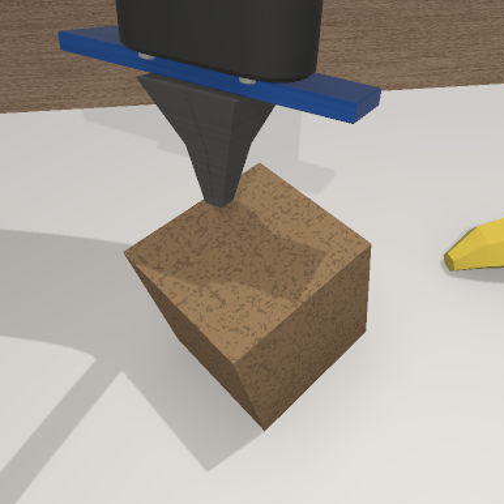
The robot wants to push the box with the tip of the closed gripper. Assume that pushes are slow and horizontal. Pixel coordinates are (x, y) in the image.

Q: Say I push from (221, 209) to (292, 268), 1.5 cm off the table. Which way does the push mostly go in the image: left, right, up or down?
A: right

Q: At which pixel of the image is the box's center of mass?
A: (262, 297)

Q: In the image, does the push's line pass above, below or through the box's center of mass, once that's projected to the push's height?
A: Above it

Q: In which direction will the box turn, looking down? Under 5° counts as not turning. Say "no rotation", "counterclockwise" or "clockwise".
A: clockwise
